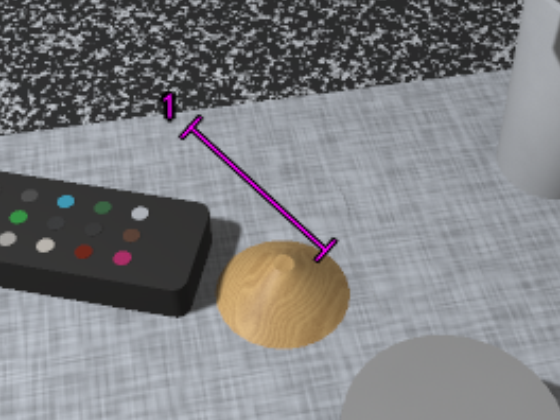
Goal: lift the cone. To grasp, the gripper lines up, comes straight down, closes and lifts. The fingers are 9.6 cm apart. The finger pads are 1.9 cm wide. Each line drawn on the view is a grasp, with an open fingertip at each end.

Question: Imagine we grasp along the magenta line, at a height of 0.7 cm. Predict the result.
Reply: A finger hits the cone on the way in.
